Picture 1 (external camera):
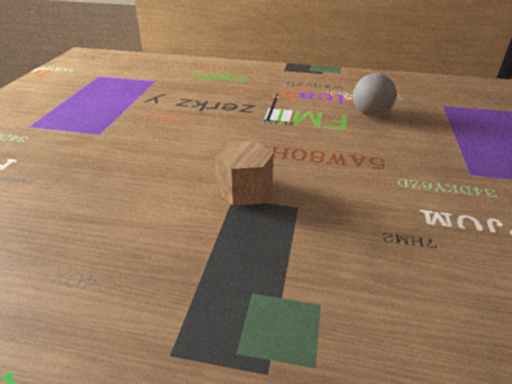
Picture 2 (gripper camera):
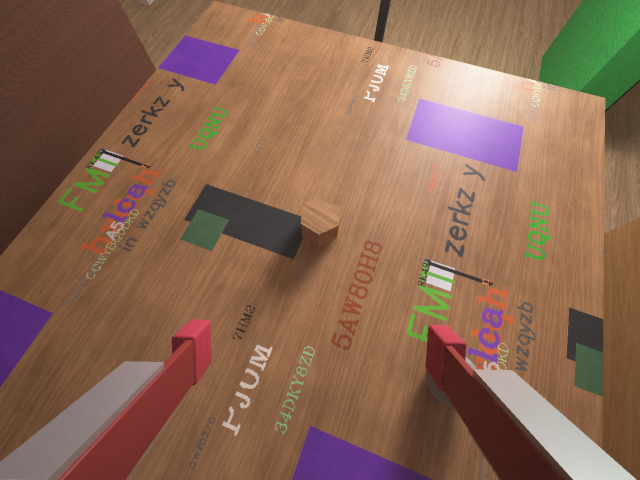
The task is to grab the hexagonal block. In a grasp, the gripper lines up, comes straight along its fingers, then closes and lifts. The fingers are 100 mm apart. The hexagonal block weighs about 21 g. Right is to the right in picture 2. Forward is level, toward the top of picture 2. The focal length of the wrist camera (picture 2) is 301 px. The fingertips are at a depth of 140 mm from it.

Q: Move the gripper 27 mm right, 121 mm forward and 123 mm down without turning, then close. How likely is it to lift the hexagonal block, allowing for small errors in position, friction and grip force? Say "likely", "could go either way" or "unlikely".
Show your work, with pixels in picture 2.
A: Open fingertips: [296, 223] and [396, 225]
Their height above the table: 17 mm
Way in: clear.
The fingers overlap it by 21 mm from their tips.
Width at the pads: 35 mm
Once gripped, the pads press on it head-on.
Weight: about 21 g
Center of mass: [320, 222]
The pads can hold that.
Answer: likely

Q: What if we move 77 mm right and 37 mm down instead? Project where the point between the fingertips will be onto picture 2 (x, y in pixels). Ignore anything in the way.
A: [451, 348]

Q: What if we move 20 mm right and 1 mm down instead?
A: [362, 344]

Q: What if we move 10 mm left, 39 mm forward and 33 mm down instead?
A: [302, 280]

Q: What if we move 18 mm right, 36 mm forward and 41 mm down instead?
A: [346, 289]

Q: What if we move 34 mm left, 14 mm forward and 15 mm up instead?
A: [240, 307]

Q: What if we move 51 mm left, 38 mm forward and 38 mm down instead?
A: [238, 284]

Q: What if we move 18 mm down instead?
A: [318, 346]

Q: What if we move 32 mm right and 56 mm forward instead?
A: [379, 234]
